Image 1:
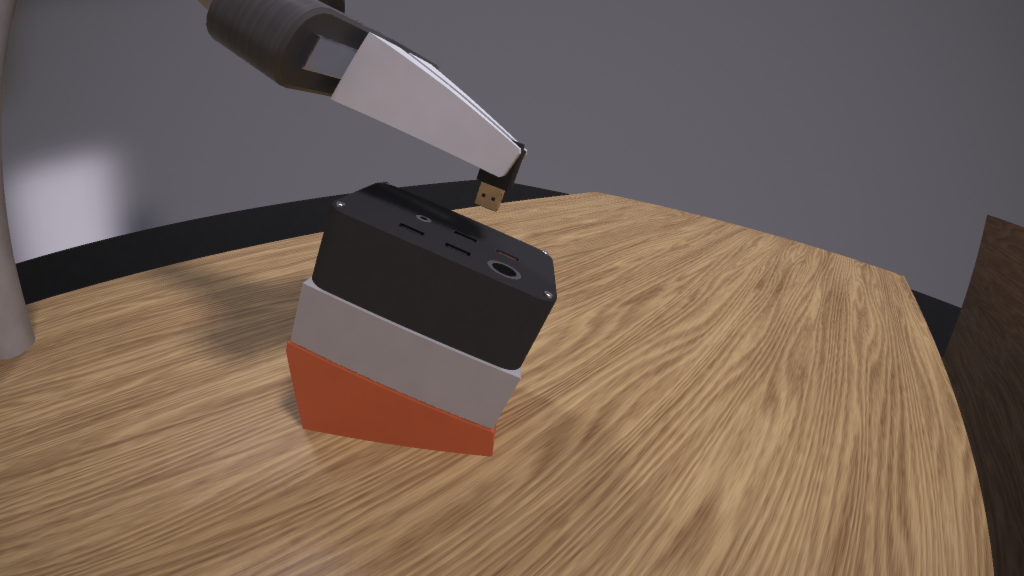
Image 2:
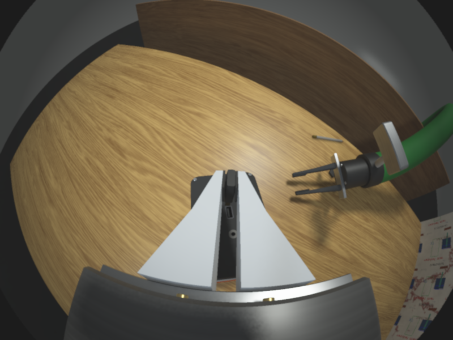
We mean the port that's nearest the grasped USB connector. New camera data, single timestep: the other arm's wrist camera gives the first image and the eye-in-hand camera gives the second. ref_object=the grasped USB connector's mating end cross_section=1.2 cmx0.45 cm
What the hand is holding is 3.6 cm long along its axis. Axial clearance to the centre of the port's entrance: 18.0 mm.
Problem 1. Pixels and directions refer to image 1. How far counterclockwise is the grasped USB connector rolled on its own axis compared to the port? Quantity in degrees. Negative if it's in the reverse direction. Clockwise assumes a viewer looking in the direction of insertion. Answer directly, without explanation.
-11
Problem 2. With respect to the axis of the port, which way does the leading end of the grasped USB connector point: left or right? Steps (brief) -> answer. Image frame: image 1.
Leading end at (486, 207)
10 mm back along its center line: (492, 188)
If it were straight, that would be at (493, 189)
The difference has a component of 1.6 px left
At about 2.01 px/mm, that's 1.6 / 2.01 = 0.8 mm
Its tail end leans asin(0.8 / 10) = 5° that way, so its leading end points right
Answer: right
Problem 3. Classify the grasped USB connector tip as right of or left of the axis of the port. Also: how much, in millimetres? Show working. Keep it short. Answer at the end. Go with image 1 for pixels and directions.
Leading end at (486, 207), port at (465, 236)
Gap along the axis ≈ 18.0 mm
Pushed straight in, it lands at (472, 238)
Its miss has a component of 7.1 px right
Scale that way ≈ 1.95 px/mm
Offset = 7.1 / 1.95 = 3.6 mm
Answer: right, 3.6 mm
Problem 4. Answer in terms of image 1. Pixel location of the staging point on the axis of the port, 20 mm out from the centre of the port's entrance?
(480, 201)
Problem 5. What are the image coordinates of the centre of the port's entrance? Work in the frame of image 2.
(229, 212)
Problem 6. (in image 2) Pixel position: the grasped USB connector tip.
(227, 200)
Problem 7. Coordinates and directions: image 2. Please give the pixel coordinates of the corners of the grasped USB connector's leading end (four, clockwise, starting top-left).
(225, 194), (230, 194), (229, 206), (224, 205)
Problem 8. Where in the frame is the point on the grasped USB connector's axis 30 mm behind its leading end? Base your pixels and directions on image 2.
(230, 182)
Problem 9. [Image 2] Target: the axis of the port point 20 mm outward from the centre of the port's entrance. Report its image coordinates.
(230, 202)
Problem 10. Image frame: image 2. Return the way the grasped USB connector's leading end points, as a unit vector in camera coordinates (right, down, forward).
[-0.07, 0.61, 0.79]
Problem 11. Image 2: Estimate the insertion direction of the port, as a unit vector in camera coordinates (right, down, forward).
[-0.04, 0.67, 0.74]
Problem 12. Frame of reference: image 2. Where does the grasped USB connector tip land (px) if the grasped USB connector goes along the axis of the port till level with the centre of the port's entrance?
(226, 209)
